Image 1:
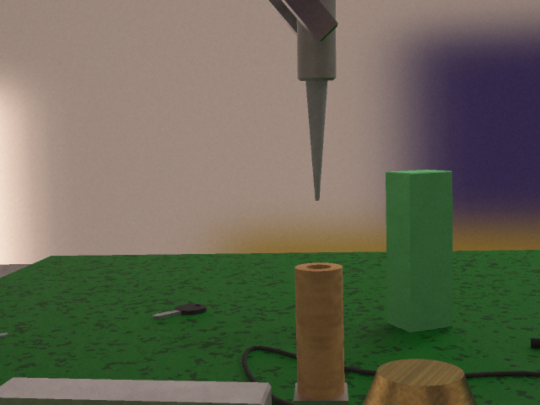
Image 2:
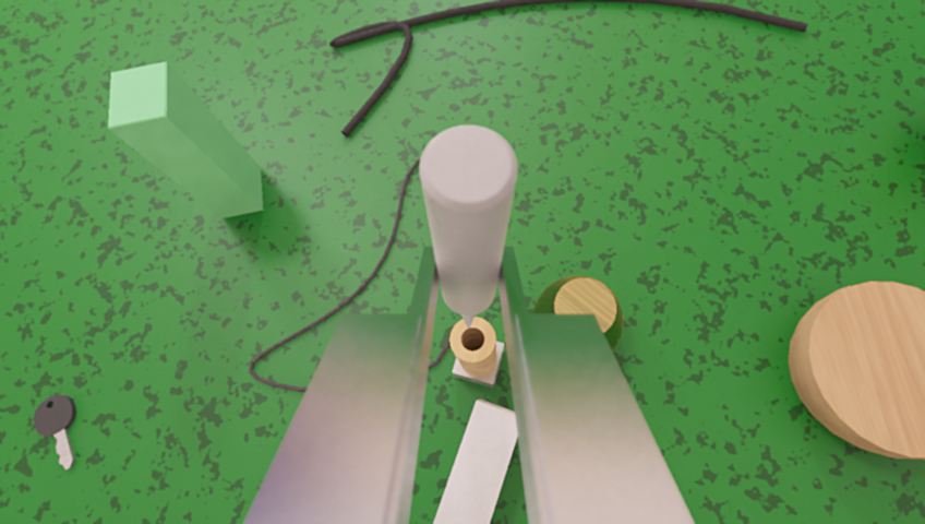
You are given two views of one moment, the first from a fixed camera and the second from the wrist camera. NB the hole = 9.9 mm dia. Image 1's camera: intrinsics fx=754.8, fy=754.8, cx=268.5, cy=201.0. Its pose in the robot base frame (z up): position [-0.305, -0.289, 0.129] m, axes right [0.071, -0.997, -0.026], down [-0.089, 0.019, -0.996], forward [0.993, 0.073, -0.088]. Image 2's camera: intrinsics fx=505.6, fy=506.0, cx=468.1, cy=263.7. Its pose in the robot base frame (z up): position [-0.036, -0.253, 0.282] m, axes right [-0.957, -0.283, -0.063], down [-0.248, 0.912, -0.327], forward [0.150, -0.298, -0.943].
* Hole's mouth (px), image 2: [472, 339]
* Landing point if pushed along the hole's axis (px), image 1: [318, 266]
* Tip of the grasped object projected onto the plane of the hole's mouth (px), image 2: [472, 339]

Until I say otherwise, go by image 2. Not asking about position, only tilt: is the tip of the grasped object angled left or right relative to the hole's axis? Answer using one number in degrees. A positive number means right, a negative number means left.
-4

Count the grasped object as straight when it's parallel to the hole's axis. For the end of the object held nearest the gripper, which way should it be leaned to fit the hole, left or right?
left
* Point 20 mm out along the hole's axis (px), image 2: [469, 329]

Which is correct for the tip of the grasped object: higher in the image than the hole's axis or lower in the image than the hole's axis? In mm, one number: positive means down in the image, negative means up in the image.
0.0

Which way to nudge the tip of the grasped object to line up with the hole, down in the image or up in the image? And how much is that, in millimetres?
0.0 mm

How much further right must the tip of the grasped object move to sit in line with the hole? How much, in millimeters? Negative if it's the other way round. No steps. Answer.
0.1
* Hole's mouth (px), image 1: [318, 266]
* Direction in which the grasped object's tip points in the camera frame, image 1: [0.01, 0.99, 0.15]
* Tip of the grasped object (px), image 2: [468, 325]
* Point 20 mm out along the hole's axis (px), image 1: [317, 215]
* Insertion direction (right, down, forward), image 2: [0.06, 0.33, 0.94]
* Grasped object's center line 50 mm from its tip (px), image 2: [468, 285]
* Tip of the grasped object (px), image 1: [317, 200]

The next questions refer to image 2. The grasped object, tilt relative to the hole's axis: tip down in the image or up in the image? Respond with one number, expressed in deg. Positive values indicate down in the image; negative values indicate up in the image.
0
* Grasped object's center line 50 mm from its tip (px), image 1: [316, 68]
